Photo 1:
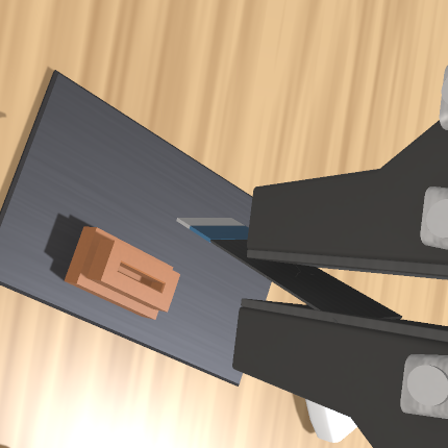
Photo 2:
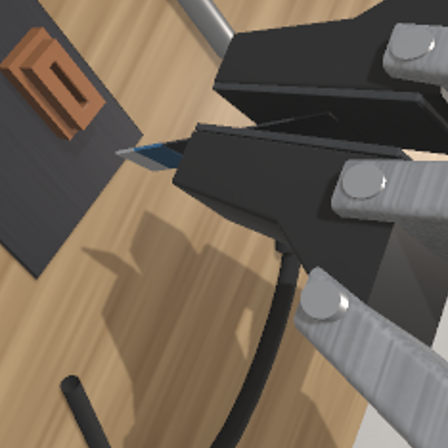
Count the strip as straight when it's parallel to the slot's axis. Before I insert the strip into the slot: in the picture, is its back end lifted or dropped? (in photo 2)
Lifted
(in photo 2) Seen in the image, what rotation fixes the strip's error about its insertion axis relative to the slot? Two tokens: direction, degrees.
clockwise 24
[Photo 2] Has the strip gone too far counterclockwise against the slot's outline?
Yes
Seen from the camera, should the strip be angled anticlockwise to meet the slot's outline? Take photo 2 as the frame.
No
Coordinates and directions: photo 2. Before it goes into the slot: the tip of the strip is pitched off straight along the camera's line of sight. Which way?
Toward the lens
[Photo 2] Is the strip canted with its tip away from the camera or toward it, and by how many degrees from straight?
Tip toward the camera, 12°
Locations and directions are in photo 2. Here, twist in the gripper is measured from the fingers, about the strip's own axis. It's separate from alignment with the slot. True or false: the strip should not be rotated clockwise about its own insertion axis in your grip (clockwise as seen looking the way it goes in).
False
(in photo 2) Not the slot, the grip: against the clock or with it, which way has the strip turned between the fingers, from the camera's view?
against
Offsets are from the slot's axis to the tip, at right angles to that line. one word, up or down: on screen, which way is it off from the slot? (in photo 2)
down
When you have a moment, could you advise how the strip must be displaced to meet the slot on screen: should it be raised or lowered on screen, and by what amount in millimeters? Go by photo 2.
Raised, 14.1 mm
